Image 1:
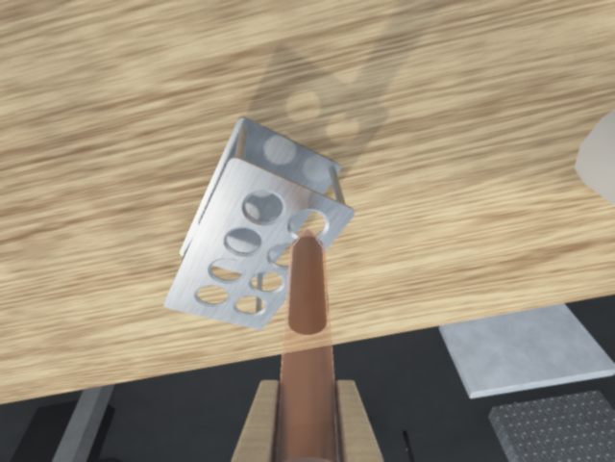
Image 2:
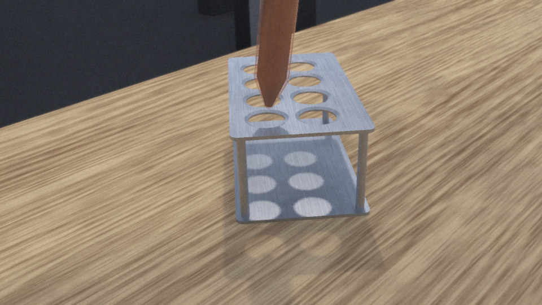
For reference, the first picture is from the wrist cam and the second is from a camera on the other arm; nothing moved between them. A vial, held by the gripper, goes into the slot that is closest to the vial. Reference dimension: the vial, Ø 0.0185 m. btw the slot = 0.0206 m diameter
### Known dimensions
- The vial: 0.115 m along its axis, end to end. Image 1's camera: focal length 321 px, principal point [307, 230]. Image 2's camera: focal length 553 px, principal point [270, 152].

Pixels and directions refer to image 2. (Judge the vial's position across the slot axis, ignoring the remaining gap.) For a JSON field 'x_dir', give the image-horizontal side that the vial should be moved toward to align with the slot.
left
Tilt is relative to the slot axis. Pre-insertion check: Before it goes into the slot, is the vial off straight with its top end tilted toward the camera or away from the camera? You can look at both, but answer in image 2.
Its top end is tilted 3° toward the camera.
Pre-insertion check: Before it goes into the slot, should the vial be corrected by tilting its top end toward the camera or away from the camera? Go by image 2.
Its top end should be tilted 3° away from the camera.
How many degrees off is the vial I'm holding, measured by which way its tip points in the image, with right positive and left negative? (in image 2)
-7°
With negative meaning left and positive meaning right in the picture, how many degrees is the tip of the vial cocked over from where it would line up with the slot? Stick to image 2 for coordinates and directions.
-7°
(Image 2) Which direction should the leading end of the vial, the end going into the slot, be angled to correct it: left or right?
right
